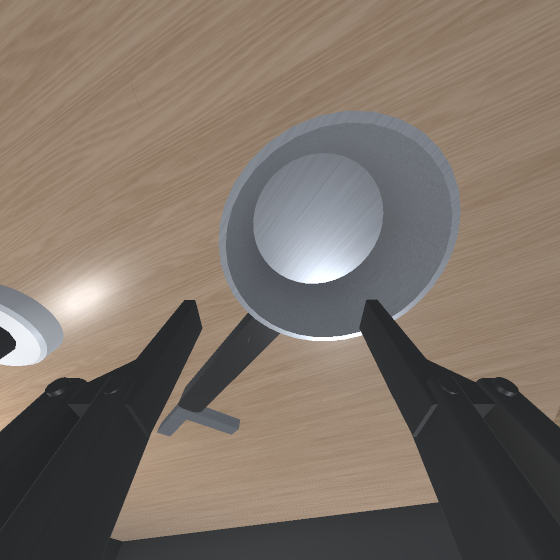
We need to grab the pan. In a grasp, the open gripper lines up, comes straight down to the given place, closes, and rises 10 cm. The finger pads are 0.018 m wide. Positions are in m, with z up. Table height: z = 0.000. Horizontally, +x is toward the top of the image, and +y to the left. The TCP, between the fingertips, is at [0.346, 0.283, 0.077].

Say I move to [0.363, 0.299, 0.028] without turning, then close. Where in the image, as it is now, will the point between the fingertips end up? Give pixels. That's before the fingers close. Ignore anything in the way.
[255, 246]

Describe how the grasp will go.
It's held firmly, and lifts cleanly.
